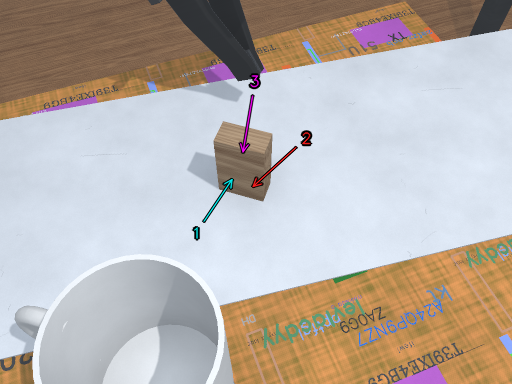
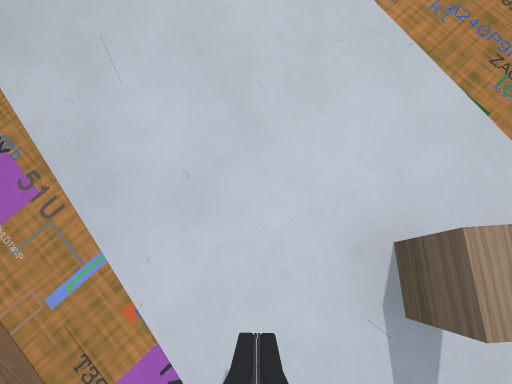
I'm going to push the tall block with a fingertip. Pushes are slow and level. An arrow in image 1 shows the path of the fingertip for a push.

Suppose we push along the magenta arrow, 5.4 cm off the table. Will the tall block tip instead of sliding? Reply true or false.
true
